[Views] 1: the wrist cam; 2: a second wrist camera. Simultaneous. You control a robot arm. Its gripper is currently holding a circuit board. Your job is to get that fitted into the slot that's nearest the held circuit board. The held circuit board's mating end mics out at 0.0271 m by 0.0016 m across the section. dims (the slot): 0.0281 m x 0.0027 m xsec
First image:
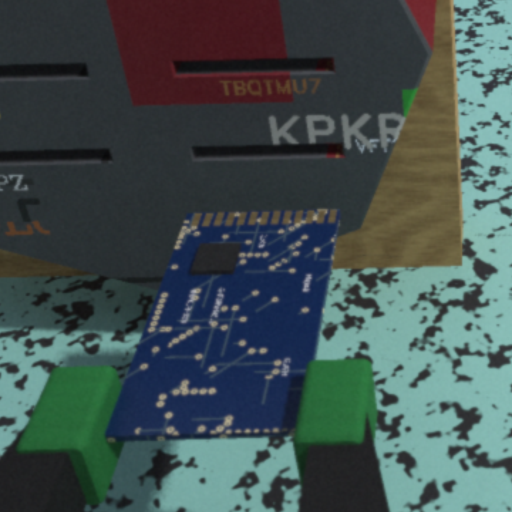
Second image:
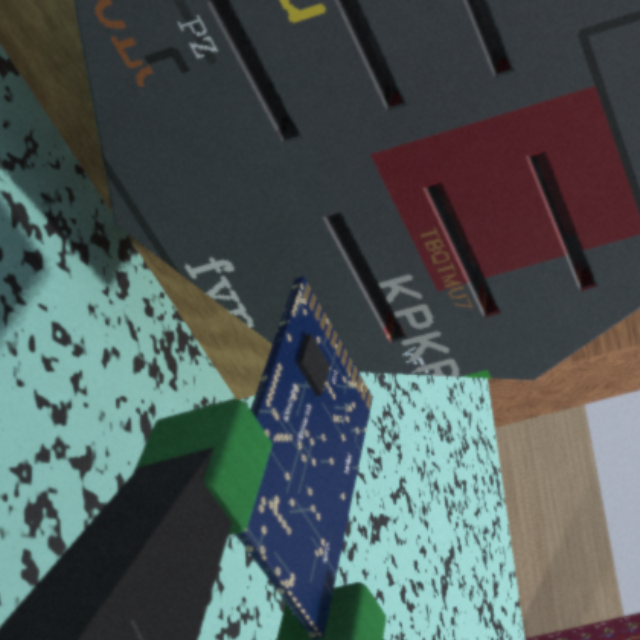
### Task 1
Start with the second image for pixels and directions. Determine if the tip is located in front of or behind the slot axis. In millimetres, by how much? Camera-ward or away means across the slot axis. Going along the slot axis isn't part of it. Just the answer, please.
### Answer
3.3 mm behind

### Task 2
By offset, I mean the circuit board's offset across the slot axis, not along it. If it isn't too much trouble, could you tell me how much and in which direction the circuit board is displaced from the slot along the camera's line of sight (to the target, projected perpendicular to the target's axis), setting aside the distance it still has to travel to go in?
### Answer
3.3 mm away from the camera

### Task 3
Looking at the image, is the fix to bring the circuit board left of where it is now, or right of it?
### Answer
The fix is to bring it right.

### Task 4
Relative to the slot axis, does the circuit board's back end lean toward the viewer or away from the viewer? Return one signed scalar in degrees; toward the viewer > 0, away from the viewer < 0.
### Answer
0
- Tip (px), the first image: (264, 214)
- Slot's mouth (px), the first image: (267, 151)
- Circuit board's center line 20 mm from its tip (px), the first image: (243, 290)
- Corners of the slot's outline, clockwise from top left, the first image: (191, 147), (341, 144), (343, 155), (193, 159)
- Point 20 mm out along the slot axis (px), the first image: (248, 218)
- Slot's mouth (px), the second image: (366, 280)
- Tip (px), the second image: (335, 339)
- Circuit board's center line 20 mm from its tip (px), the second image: (314, 420)
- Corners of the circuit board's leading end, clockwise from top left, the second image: (295, 277), (304, 275), (373, 396), (364, 398)
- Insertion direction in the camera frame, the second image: [-0.02, -0.56, 0.83]
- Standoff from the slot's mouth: 13.7 mm
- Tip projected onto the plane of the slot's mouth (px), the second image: (348, 291)
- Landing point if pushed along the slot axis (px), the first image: (276, 169)
